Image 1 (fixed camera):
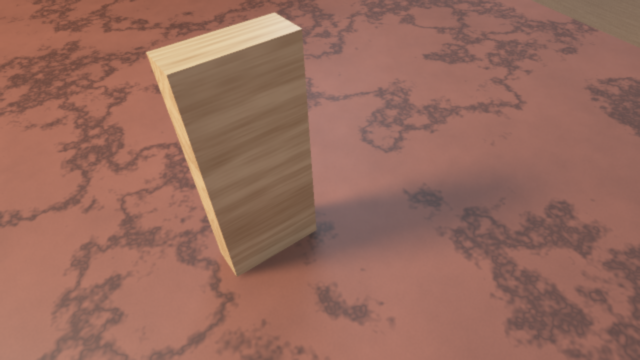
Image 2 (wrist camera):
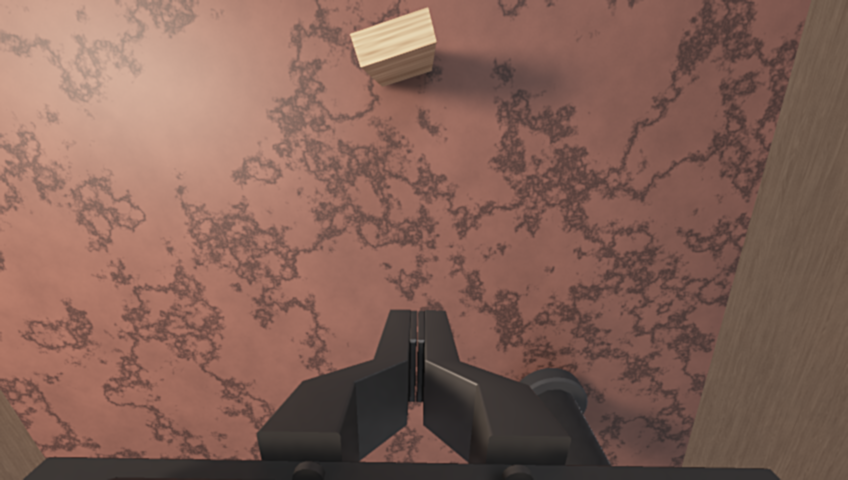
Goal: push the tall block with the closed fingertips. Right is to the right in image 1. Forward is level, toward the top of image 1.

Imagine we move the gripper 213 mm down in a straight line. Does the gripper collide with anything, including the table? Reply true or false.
false
